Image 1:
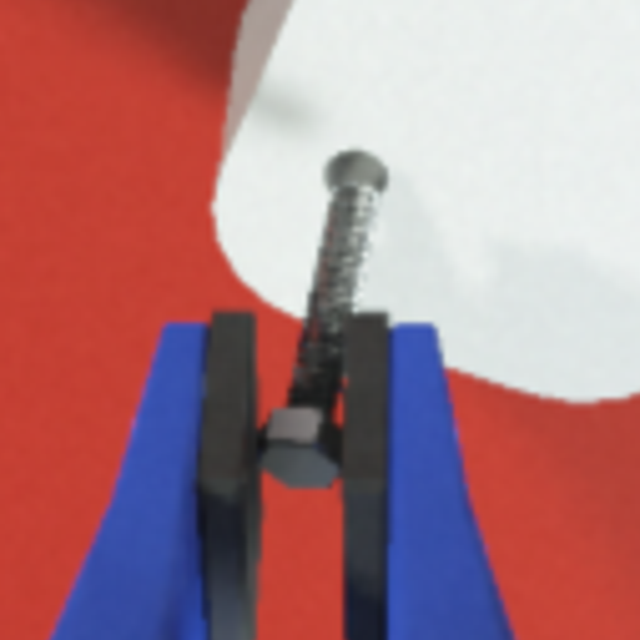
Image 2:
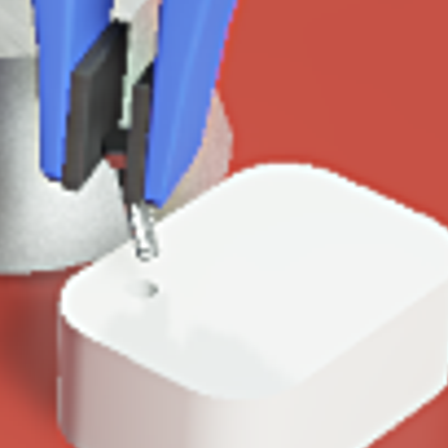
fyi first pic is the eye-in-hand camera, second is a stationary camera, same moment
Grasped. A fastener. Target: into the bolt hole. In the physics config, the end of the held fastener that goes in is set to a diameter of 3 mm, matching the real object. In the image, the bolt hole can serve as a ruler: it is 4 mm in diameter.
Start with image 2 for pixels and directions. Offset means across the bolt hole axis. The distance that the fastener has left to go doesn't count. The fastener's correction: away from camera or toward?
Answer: Toward the camera.

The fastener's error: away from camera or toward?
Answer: Away from the camera.

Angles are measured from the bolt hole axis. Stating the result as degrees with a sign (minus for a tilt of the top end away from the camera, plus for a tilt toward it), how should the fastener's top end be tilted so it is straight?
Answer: -13°

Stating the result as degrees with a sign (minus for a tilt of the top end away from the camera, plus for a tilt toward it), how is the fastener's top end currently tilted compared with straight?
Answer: +13°

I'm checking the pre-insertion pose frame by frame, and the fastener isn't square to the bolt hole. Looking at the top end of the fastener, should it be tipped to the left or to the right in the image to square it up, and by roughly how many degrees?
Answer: To the right, about 11°

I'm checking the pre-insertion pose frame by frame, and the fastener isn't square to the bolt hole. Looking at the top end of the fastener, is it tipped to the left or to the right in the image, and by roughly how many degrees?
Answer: To the left, about 11°

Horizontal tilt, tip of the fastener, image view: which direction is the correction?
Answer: Left

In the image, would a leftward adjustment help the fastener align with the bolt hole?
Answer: Yes
